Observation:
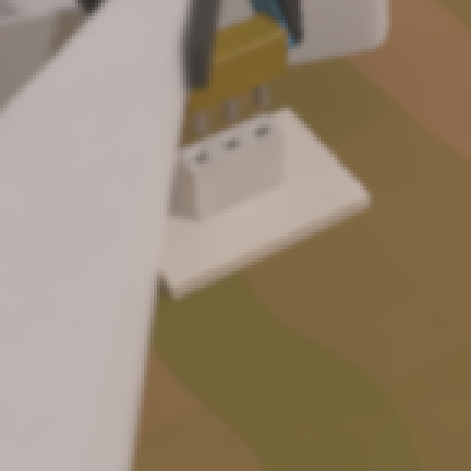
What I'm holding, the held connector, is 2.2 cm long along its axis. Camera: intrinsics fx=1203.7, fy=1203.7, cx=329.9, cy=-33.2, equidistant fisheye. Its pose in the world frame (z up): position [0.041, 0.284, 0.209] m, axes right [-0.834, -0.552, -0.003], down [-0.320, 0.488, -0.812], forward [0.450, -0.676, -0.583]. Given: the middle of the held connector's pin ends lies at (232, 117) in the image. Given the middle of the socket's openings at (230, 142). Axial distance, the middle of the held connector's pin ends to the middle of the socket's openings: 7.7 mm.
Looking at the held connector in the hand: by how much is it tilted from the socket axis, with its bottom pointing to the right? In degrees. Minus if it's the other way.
0
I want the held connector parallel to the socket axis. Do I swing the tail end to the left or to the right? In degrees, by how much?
0°
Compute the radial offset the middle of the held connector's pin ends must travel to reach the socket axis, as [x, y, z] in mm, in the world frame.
[0.6, 0.5, 0.0]
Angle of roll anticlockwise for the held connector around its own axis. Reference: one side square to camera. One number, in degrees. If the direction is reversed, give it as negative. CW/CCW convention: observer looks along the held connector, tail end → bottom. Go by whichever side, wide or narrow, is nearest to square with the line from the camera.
28
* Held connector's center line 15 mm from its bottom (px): (228, 67)
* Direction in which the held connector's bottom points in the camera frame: [0.00, 0.81, 0.58]
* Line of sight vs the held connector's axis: 47°
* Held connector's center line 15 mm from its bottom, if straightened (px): (228, 67)
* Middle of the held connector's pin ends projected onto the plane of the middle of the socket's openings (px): (233, 142)
